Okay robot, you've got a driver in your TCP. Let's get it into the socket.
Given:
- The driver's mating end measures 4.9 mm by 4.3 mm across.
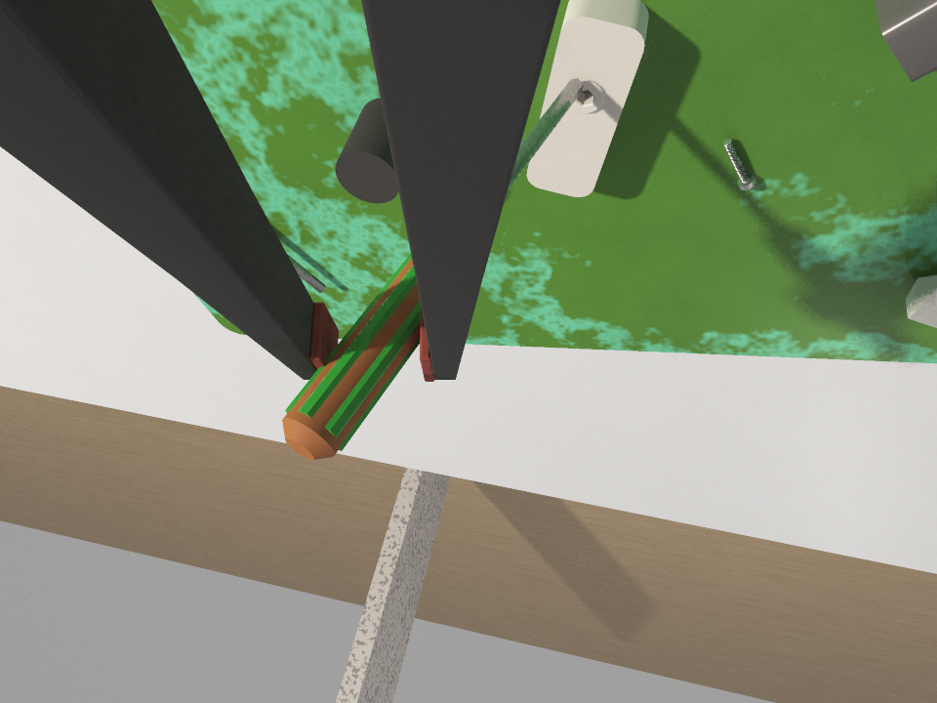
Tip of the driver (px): (576, 84)
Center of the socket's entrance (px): (585, 98)
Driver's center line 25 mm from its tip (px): (540, 132)
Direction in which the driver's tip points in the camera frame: [0.49, -0.73, 0.47]
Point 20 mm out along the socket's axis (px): (576, 140)
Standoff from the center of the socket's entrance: 0.0020 m
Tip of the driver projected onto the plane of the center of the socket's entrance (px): (577, 80)
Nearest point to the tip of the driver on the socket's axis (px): (584, 102)

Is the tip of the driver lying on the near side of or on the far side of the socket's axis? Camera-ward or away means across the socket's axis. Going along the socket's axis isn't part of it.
Near side

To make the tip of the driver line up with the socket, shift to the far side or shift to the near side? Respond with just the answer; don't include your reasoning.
Far side

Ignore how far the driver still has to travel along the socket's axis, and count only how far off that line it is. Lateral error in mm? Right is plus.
-3.4 mm

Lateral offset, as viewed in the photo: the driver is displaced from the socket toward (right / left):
Left

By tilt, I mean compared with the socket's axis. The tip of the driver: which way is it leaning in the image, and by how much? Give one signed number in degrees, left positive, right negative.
-17°

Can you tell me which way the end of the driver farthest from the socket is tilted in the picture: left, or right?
Left

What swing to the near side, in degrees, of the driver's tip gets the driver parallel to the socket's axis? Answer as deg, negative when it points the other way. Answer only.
-1

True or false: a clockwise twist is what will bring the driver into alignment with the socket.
True
